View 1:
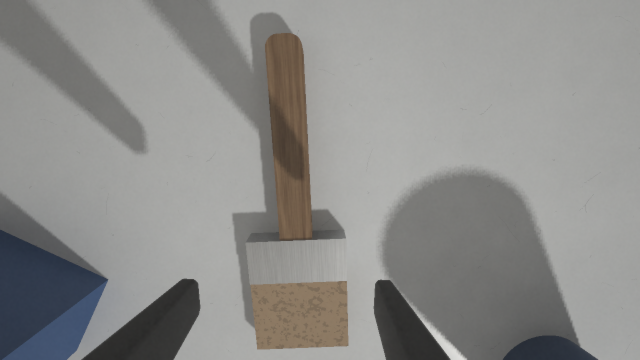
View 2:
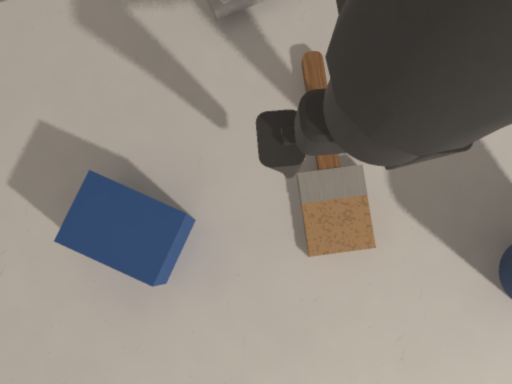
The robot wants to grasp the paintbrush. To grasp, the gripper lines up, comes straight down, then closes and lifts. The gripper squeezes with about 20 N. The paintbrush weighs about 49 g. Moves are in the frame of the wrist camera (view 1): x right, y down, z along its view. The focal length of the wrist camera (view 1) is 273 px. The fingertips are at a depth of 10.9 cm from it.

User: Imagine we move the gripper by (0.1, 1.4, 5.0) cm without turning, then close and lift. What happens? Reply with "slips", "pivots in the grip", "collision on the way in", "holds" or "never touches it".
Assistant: holds
